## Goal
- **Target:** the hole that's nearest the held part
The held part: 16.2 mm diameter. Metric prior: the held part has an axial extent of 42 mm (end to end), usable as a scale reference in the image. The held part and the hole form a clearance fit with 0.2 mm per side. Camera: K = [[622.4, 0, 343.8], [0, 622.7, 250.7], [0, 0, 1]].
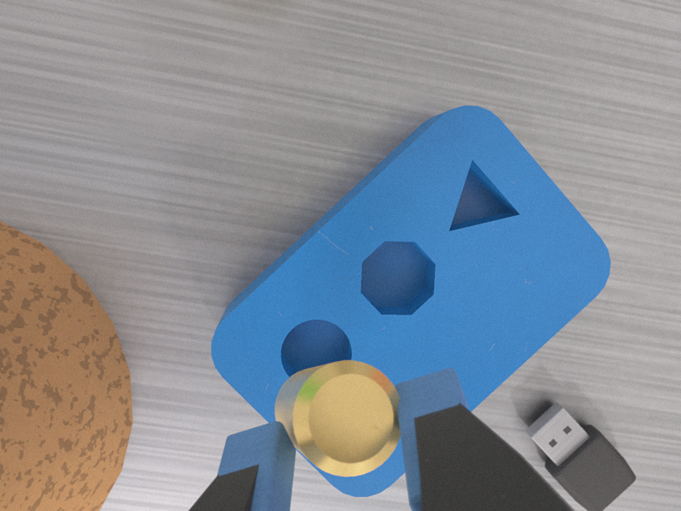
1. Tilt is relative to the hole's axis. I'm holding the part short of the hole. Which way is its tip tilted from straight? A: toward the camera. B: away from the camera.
B
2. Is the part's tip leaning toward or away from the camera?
It's leaning away from the camera.
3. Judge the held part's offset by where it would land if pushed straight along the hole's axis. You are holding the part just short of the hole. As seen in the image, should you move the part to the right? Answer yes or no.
Yes
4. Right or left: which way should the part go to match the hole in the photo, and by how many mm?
Right, 2 mm
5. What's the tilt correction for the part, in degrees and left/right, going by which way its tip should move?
8° right
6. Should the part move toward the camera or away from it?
toward
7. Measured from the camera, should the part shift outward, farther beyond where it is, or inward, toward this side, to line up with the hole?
Inward
